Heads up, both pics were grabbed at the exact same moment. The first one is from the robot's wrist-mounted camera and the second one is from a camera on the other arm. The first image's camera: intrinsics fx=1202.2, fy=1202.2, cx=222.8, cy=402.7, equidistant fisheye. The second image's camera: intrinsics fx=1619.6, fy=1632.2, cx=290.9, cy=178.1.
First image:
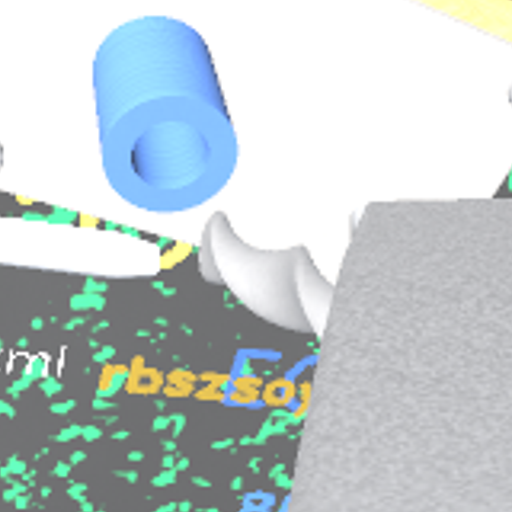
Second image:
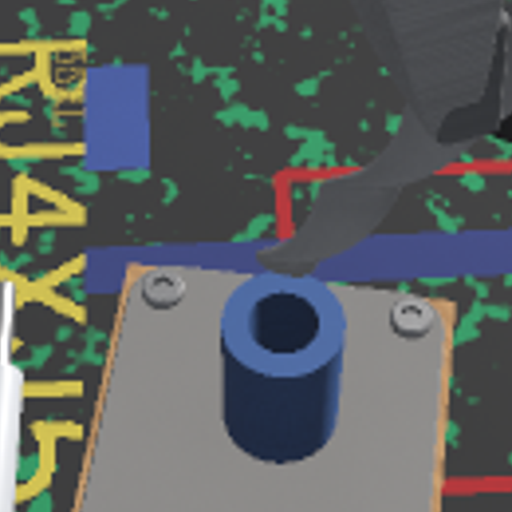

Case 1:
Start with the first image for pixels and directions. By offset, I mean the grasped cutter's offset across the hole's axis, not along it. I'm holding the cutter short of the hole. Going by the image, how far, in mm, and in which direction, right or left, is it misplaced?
2.8 mm, right

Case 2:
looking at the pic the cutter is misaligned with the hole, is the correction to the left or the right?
to the left

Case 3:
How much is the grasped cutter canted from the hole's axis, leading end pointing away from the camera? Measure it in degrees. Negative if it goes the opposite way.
19

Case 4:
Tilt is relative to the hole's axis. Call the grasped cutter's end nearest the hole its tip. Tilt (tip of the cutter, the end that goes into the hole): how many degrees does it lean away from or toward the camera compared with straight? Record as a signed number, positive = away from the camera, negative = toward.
19°

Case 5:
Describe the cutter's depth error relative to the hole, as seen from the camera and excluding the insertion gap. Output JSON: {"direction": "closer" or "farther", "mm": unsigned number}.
{"direction": "farther", "mm": 1.6}

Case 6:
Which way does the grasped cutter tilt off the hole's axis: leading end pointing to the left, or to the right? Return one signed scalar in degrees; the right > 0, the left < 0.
-18
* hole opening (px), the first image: (170, 155)
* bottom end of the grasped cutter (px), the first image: (214, 246)
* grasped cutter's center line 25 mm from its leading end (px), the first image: (311, 296)
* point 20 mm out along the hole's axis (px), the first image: (189, 245)
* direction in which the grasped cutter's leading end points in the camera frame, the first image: [-0.38, -0.31, 0.87]
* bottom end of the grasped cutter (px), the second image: (285, 262)
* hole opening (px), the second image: (283, 322)
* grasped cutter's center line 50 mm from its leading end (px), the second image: (497, 70)
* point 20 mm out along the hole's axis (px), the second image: (286, 237)
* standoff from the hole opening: 19.1 mm
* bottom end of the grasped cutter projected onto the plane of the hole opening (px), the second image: (282, 342)
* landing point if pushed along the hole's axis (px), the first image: (194, 161)

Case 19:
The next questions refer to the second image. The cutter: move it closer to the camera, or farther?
Farther

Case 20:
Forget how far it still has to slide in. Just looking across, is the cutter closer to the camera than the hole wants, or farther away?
closer
